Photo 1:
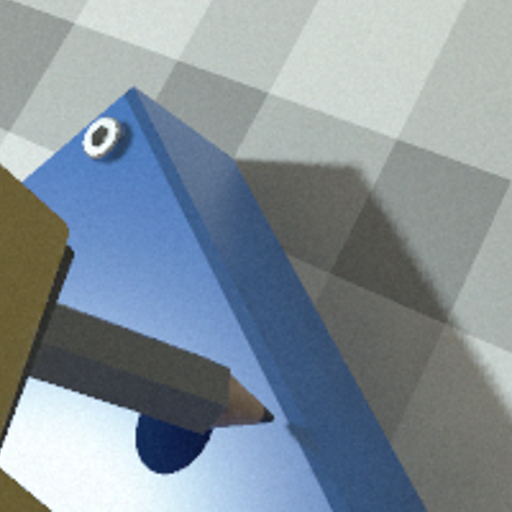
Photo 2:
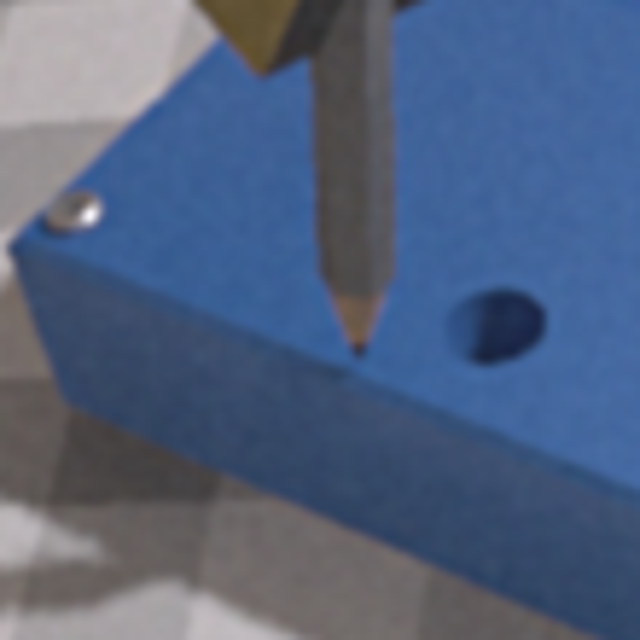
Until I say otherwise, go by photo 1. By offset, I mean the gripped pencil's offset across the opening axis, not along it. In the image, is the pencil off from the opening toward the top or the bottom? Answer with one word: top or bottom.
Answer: top
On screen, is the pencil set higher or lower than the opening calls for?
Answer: higher
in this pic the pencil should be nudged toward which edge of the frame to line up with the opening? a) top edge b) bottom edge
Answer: b
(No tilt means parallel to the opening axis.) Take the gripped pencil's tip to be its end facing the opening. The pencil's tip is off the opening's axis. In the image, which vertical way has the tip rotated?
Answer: Up
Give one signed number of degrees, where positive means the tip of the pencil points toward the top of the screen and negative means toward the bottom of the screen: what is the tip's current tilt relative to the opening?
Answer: 6
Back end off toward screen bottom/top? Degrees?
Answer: Toward screen bottom, 6°
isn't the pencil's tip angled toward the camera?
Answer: yes
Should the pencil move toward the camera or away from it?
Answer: away
